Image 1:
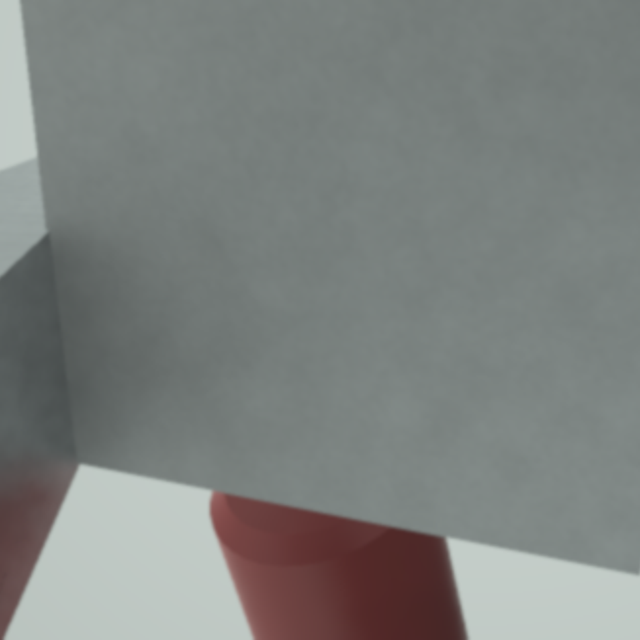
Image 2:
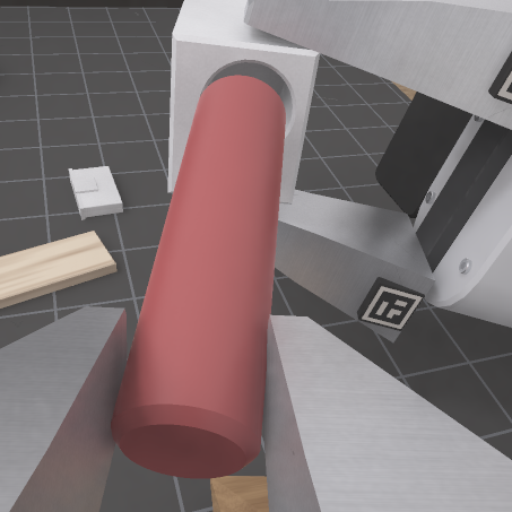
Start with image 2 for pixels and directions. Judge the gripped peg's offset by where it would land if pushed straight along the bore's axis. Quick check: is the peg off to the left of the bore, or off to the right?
It's off to the left.

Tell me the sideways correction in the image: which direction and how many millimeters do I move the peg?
Right, 1.6 mm

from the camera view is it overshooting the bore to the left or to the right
to the left

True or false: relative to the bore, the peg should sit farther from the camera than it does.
True

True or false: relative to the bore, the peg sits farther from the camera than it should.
False

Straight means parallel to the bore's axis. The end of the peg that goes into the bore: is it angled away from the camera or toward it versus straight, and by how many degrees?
Toward the camera, 11.2°

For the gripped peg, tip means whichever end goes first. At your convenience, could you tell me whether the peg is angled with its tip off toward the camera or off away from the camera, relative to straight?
Toward

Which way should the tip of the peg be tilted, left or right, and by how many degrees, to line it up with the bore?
Left, 6.3 degrees

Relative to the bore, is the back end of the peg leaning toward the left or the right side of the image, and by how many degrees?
Toward the left side, 6.3 degrees

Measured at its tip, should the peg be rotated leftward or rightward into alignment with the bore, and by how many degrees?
Leftward, 6.3°
